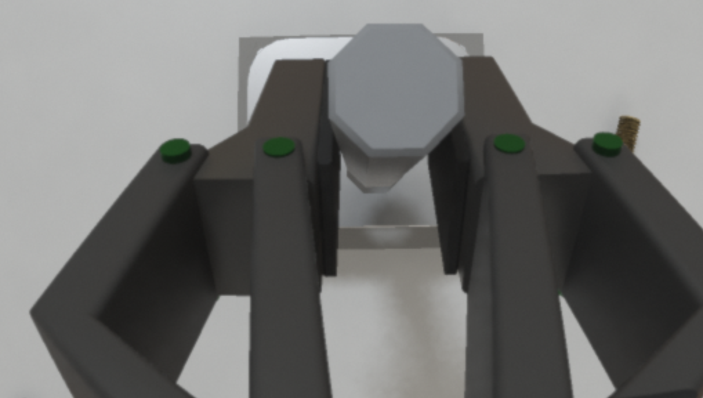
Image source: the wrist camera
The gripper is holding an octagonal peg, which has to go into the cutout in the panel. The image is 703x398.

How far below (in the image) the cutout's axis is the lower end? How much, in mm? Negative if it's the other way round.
-0.1

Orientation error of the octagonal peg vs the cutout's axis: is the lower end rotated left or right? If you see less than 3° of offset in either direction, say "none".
none
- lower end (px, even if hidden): [377, 156]
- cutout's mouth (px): [375, 165]
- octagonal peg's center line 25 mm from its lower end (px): [379, 148]
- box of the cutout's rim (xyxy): [346, 136, 403, 193]
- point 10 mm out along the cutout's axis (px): [375, 162]
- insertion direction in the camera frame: [0.06, 0.15, 0.99]
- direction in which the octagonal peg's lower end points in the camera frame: [0.06, 0.15, 0.99]

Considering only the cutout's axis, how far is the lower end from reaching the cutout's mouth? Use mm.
Can't tell exactly from nearly end-on: about 13 to 36 mm. A look from the side would settle it.
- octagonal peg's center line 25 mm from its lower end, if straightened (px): [379, 148]
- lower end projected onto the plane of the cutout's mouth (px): [375, 164]
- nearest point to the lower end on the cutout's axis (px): [377, 157]
